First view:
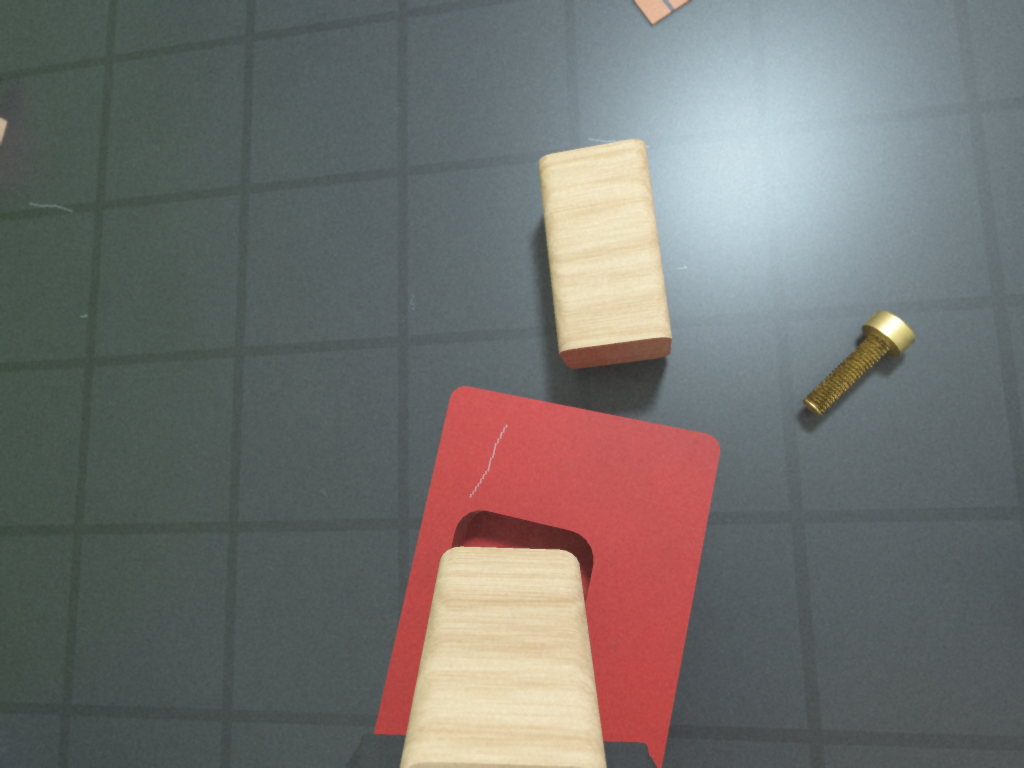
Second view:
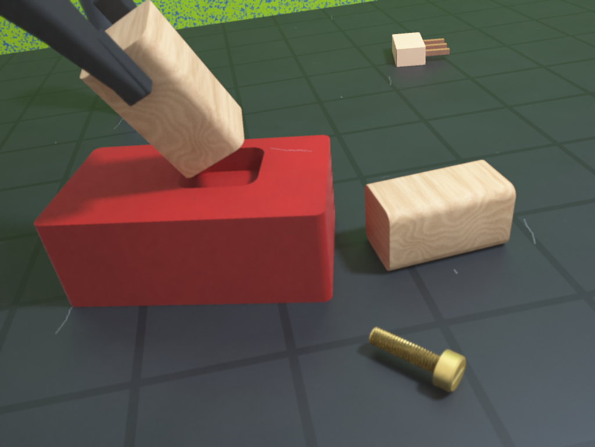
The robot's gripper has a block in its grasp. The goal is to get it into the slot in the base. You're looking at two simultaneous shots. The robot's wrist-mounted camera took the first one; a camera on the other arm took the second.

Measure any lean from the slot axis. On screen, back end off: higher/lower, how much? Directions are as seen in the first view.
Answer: Lower, 28°

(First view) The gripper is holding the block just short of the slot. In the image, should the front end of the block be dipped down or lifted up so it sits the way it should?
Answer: down

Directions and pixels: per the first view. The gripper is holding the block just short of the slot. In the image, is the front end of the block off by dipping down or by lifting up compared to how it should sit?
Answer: up

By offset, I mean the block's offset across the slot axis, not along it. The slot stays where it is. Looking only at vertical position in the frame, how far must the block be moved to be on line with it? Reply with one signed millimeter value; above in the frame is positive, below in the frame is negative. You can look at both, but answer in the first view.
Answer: +1.4 mm

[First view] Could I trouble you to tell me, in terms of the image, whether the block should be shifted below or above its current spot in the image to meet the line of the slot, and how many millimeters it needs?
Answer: Above, 1.4 mm

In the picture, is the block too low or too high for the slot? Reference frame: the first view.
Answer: It's too low in the picture.

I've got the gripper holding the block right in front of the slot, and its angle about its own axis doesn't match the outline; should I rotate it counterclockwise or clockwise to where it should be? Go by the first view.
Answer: Rotate it 8° clockwise.

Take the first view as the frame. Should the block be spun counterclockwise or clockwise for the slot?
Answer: Clockwise

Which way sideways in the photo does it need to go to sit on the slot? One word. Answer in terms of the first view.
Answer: left

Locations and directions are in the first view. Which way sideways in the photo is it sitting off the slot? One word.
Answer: right

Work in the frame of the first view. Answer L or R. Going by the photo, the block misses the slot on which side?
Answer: R

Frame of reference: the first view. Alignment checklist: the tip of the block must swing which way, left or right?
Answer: right

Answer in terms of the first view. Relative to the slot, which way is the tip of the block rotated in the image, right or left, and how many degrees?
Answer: Left, 9 degrees

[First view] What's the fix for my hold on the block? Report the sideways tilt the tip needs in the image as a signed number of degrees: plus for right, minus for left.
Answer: 9°
